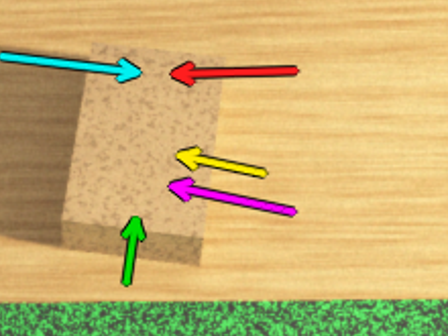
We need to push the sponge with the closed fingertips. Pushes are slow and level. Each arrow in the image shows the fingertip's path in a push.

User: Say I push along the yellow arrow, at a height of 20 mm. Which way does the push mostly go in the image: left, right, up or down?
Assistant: left

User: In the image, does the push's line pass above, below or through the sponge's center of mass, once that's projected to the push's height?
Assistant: Through it

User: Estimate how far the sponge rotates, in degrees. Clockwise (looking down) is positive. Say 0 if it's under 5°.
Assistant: 0
